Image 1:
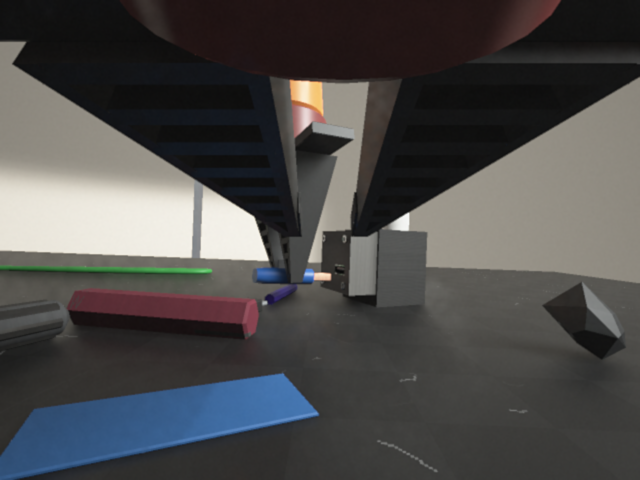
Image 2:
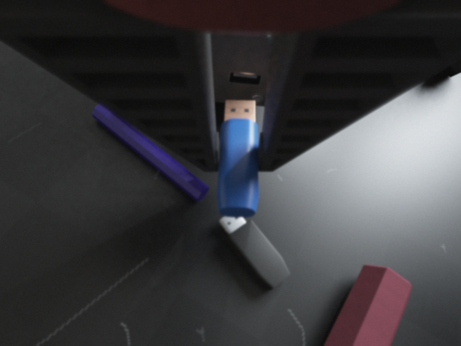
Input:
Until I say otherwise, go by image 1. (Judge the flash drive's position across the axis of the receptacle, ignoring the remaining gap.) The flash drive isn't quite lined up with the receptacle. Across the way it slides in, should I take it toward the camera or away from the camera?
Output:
toward
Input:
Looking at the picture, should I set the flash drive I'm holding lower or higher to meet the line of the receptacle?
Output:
higher
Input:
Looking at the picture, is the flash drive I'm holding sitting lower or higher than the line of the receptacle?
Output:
lower
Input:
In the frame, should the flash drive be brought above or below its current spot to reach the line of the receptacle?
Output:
Above
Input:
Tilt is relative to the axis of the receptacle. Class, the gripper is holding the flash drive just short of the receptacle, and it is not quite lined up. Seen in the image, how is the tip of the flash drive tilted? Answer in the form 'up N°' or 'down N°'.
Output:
down 2°
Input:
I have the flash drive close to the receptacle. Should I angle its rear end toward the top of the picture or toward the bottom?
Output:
Bottom
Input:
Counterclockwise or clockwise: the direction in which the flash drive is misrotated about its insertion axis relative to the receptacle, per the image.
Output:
counterclockwise
